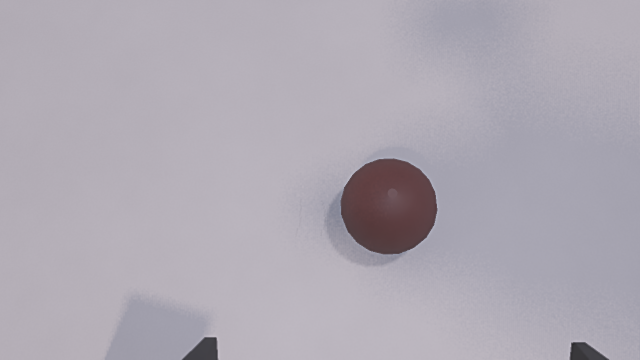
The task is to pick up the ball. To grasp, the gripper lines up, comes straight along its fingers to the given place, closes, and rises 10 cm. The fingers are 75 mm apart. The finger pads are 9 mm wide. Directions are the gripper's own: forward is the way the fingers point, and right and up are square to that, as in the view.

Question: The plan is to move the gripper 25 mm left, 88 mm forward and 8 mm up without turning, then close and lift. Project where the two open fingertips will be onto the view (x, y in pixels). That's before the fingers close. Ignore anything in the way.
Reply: (204, 207) and (406, 207)

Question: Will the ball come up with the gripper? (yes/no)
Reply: no
